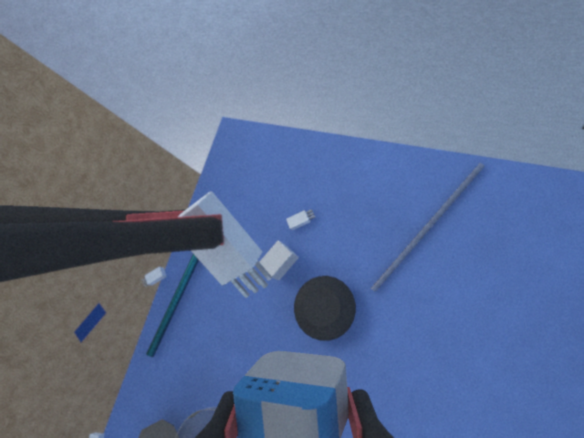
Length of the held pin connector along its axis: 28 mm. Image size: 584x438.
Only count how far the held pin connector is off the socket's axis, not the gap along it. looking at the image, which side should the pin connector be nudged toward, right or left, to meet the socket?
left

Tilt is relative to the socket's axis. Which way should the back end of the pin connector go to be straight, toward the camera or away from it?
Away from the camera, by 4°.

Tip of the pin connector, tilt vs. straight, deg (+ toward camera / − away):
-4°

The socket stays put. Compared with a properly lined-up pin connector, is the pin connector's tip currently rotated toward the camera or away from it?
The tip is rotated 4° away from the camera.

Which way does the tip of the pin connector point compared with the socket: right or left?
Right

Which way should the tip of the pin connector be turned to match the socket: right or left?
Left
